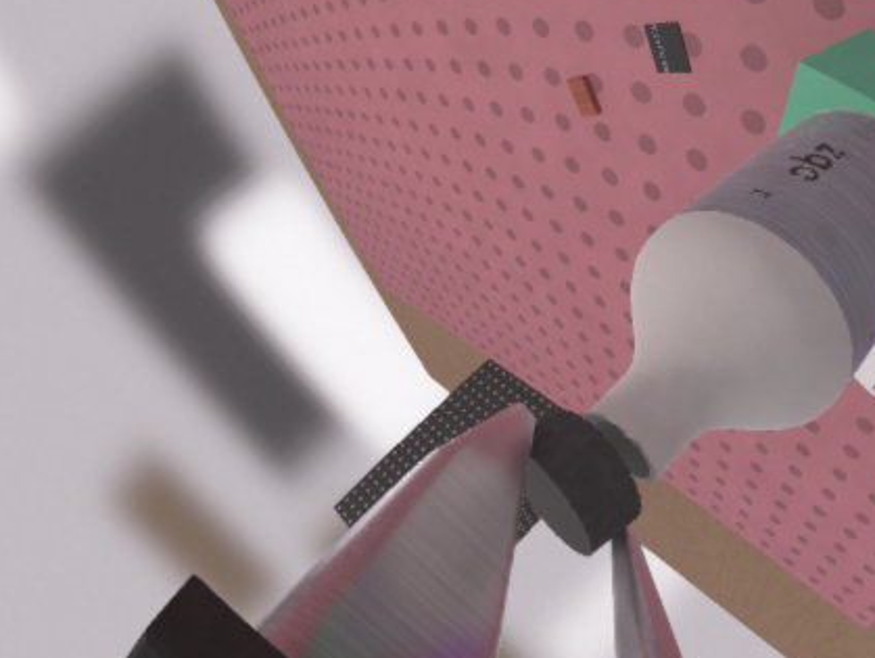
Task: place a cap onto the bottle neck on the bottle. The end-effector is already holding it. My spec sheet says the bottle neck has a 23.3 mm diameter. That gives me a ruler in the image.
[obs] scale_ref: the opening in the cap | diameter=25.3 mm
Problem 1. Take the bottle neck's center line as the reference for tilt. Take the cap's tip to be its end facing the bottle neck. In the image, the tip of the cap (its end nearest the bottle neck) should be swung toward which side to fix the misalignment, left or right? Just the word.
left

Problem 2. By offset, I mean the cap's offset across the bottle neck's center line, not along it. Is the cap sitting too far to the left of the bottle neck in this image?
Yes

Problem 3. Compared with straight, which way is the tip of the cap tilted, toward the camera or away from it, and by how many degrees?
Away from the camera, 4°

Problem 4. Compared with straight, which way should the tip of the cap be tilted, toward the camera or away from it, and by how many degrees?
Toward the camera, 4°
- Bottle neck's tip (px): (619, 449)
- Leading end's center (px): (596, 465)
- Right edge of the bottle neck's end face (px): (652, 481)
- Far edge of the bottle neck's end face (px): (609, 459)
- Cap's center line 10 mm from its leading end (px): (563, 490)
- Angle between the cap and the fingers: 58°
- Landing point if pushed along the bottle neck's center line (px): (616, 444)
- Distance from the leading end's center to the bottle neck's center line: 1.8 mm
